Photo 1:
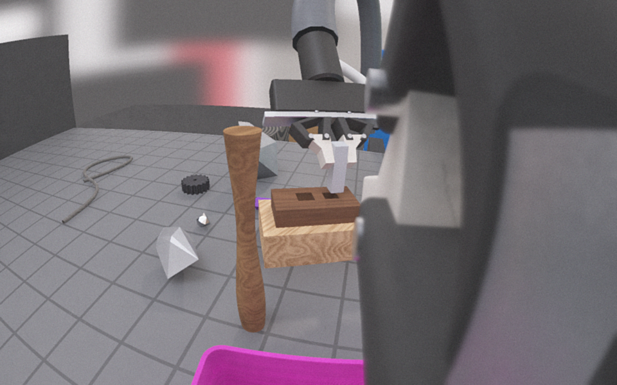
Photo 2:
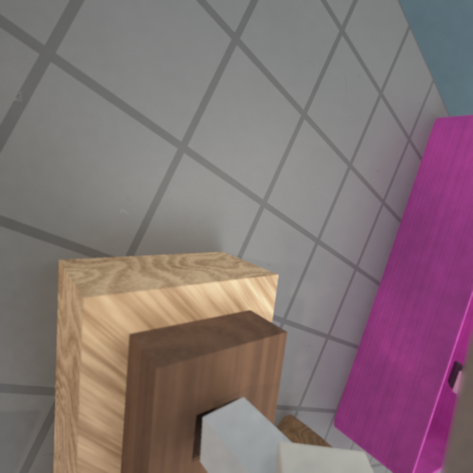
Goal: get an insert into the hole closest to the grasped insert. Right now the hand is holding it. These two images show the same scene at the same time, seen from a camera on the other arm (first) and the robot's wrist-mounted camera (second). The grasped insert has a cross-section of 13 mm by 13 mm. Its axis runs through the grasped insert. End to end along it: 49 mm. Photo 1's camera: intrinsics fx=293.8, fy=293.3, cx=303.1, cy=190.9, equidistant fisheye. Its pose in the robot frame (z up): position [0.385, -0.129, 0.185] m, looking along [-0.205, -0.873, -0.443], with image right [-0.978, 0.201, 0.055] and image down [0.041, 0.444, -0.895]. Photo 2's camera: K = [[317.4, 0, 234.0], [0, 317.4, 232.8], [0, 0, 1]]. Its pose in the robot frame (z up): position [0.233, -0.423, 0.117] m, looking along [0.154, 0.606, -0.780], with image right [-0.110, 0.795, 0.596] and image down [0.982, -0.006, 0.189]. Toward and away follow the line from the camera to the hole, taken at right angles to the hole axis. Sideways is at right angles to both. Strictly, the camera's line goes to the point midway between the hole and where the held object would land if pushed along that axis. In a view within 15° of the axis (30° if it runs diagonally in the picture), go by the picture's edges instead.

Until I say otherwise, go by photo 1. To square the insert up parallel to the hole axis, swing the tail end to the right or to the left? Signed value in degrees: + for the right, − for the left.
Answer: 0
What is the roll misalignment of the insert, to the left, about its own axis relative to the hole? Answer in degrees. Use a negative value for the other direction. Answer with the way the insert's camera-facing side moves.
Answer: -3
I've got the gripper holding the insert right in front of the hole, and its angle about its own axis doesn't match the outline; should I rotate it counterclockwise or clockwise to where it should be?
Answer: Rotate it 3° clockwise.
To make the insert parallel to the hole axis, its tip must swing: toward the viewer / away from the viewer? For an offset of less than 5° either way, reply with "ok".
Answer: ok
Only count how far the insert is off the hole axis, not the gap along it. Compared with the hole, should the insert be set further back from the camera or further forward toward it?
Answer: Further forward
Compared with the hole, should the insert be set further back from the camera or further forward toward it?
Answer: Further forward
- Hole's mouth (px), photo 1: (330, 195)
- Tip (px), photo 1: (334, 190)
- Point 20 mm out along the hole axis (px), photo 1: (332, 176)
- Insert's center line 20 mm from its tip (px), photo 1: (336, 171)
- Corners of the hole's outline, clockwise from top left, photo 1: (322, 192), (334, 192), (338, 198), (325, 198)
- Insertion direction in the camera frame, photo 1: [-0.06, 0.89, 0.44]
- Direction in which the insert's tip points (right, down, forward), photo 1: [-0.05, 0.89, 0.46]
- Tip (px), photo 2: (221, 426)
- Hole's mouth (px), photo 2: (216, 429)
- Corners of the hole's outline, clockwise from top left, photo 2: (197, 416), (237, 399), (232, 440), (193, 460)
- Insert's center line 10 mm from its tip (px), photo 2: (245, 454)
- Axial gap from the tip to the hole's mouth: 4 mm
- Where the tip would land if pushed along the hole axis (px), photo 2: (212, 415)
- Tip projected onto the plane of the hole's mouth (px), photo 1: (334, 194)
